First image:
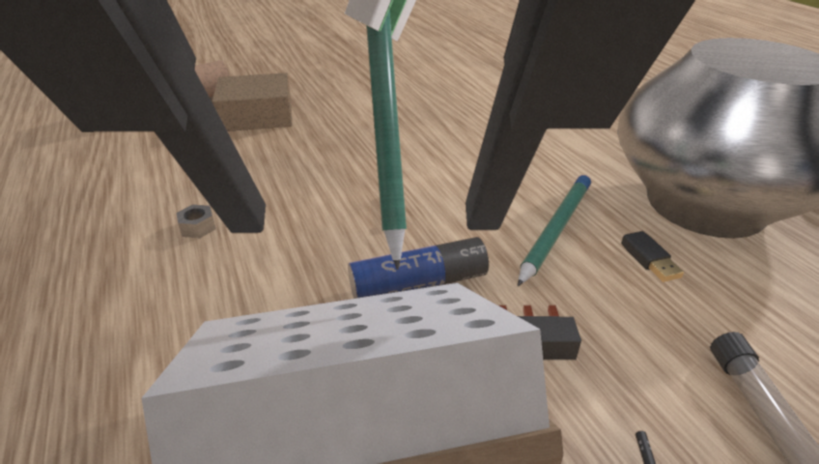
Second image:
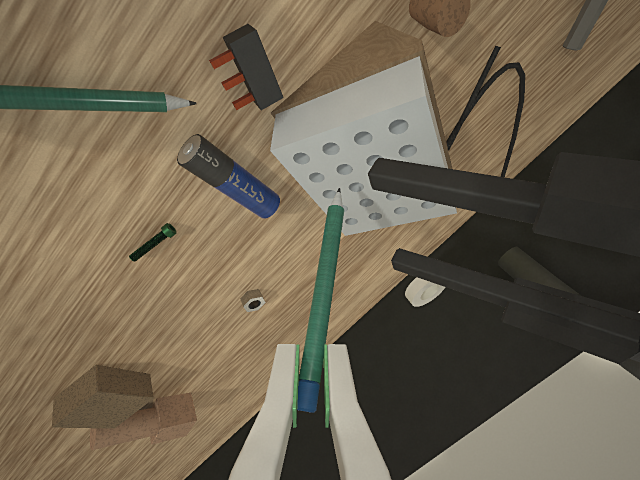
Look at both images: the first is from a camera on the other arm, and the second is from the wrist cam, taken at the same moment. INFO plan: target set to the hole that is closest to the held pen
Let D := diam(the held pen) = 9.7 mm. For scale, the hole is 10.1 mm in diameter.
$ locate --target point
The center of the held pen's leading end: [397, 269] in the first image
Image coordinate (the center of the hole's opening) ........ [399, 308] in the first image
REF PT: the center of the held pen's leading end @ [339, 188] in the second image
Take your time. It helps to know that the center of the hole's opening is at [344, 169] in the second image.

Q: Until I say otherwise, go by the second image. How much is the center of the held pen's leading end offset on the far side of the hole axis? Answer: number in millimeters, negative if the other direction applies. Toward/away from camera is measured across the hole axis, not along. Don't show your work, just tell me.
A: -0.3
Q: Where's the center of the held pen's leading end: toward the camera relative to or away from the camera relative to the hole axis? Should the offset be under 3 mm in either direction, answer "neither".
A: neither
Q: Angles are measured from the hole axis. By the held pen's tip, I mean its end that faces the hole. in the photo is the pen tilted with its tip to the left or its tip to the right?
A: right
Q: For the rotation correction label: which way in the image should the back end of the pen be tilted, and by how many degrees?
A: Right, 6°
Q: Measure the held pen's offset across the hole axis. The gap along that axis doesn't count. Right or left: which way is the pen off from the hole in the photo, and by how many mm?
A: Left, 2.9 mm
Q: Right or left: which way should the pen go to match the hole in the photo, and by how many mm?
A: Right, 2.9 mm
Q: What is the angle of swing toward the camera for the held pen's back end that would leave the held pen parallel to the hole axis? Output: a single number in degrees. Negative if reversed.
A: -1
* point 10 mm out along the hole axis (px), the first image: [396, 283]
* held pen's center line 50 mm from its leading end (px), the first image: [387, 141]
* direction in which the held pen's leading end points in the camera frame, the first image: [0.08, 1.00, -0.02]
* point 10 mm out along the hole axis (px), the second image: [344, 182]
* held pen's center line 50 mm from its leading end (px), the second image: [327, 264]
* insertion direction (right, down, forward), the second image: [0.05, -0.88, 0.47]
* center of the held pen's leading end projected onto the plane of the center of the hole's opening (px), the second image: [339, 169]
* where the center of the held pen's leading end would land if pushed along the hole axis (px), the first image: [401, 306]
